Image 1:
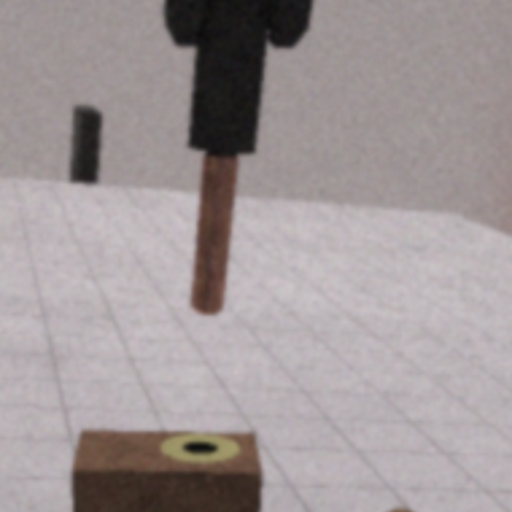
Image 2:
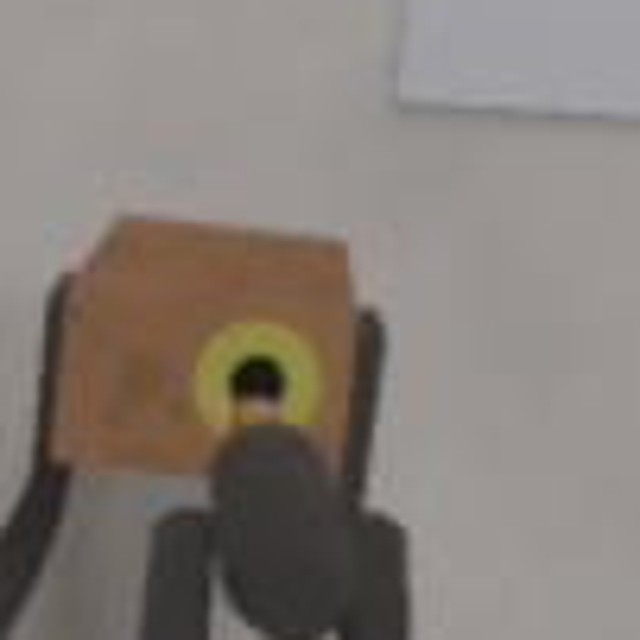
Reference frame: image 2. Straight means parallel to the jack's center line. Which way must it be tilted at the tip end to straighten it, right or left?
right

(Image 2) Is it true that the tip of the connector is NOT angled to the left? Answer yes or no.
no
